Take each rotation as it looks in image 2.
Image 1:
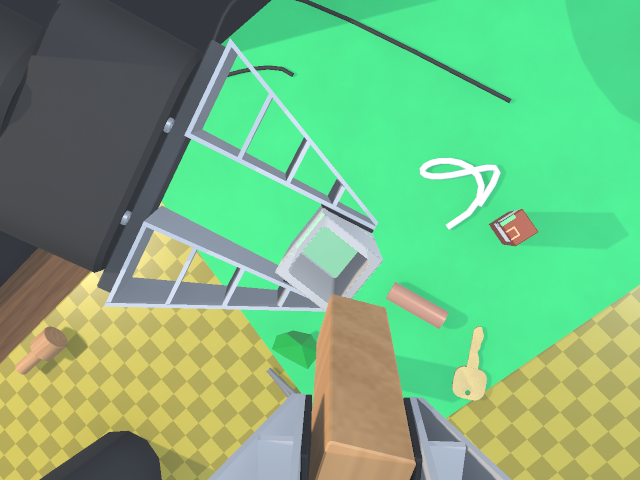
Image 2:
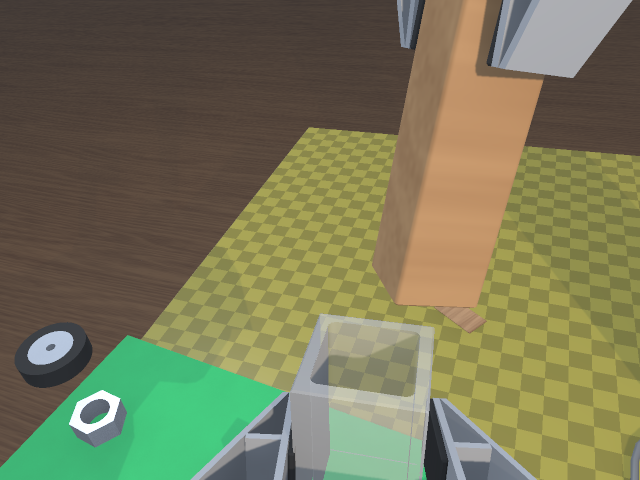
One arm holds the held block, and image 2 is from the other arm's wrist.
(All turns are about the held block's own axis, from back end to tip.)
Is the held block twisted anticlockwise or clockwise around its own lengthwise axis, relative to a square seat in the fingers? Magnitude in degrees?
14° clockwise
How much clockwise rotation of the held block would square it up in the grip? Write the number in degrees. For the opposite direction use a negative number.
-14
